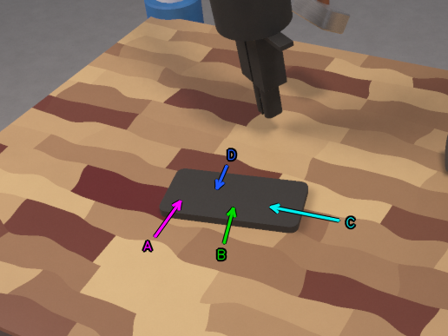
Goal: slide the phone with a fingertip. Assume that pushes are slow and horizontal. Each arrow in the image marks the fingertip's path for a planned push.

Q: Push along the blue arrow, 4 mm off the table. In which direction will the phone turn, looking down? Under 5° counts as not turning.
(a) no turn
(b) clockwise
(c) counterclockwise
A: c
